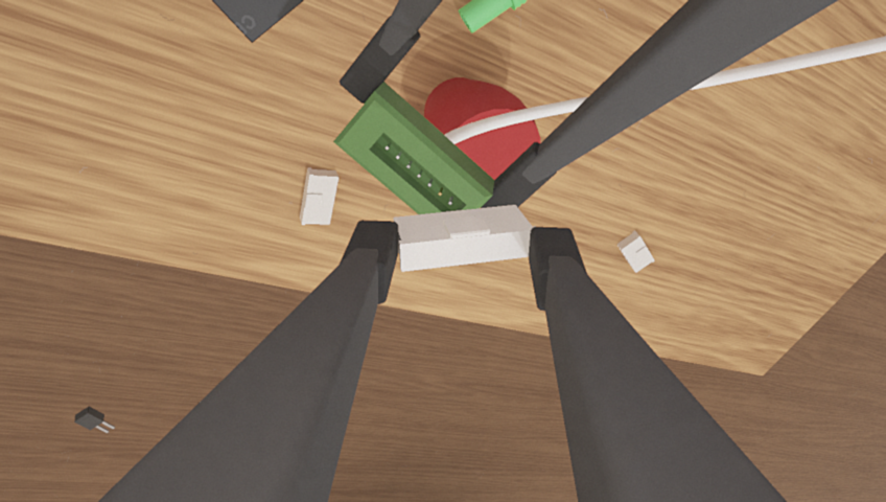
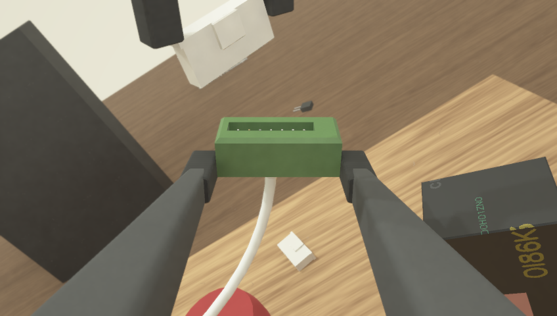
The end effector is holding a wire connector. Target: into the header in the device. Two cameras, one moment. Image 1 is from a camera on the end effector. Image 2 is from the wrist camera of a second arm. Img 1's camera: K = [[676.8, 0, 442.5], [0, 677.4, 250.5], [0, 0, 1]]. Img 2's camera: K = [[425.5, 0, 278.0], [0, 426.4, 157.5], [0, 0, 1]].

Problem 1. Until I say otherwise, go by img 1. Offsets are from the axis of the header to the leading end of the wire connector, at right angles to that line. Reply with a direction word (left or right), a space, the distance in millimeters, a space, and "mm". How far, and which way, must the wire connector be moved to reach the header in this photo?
left 13.9 mm
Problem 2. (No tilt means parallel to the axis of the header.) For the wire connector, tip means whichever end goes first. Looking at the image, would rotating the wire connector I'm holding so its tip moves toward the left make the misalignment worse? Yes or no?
Yes
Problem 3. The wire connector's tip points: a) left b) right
a
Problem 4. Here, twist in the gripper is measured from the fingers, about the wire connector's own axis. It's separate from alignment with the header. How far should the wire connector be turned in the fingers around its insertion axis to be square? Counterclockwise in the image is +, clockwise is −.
-2°
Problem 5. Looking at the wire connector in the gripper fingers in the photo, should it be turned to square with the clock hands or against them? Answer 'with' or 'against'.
with
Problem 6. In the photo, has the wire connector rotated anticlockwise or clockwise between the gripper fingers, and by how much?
It has rotated 2° anticlockwise between the fingers.
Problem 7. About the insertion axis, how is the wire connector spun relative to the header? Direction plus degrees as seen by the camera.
CCW 42°
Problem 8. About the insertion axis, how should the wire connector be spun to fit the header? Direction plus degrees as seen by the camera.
CW 42°
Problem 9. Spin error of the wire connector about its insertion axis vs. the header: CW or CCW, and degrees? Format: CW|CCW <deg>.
CCW 42
